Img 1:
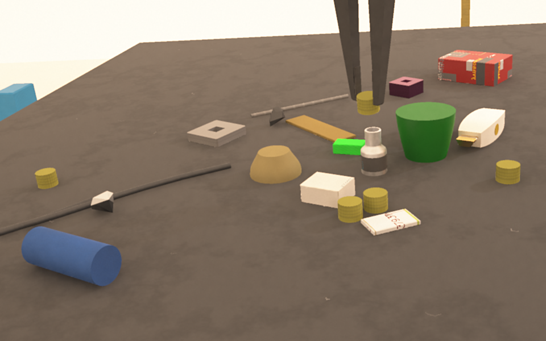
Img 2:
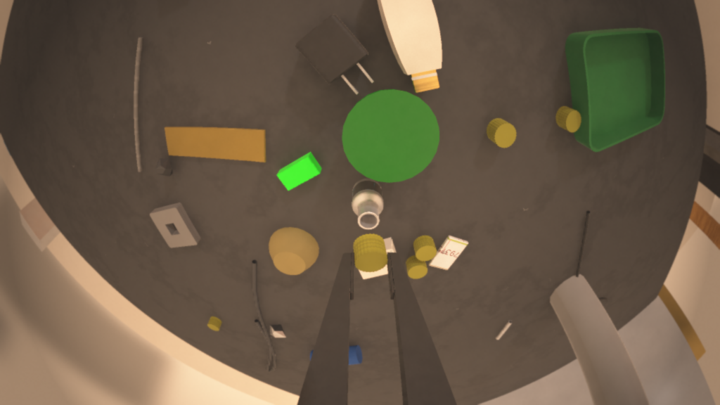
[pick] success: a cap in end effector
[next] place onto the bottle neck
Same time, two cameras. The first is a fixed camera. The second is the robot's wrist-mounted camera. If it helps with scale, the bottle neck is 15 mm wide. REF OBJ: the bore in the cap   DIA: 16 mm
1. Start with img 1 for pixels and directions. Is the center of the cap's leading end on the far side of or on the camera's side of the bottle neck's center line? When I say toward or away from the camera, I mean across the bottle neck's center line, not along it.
camera's side
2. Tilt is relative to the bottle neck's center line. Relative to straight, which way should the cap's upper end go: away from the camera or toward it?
Its upper end should go away from the camera.
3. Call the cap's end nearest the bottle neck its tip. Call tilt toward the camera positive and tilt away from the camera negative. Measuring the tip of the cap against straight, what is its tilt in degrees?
-8°
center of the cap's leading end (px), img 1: (368, 110)
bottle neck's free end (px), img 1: (372, 129)
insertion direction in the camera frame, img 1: [0.09, 0.92, 0.39]
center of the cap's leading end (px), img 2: (368, 244)
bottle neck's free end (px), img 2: (368, 221)
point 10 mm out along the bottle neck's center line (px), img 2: (368, 230)
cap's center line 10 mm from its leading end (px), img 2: (370, 256)
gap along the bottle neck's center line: 20.0 mm
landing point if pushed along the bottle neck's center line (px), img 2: (368, 225)
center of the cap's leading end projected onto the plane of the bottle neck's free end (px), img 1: (369, 130)
